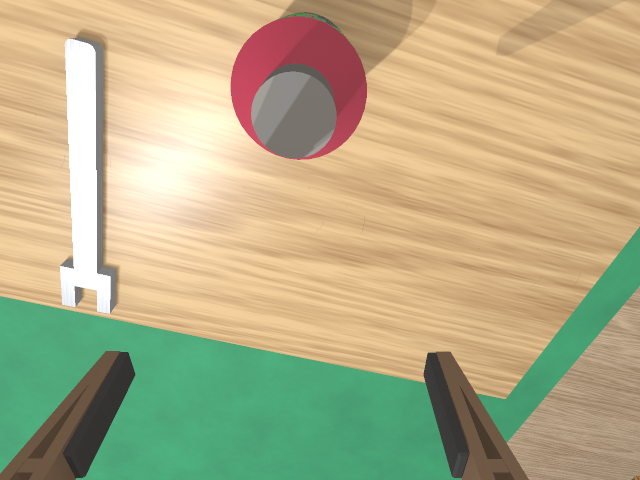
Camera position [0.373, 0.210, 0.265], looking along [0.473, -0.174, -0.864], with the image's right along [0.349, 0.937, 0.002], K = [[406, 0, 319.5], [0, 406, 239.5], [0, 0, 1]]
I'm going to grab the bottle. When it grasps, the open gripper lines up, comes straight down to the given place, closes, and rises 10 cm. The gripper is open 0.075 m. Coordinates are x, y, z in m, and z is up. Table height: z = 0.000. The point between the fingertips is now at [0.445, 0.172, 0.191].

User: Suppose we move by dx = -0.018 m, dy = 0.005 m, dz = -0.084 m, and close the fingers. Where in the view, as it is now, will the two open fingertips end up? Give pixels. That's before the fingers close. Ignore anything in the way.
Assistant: [199, 175] and [380, 176]

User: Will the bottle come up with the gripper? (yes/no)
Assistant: no
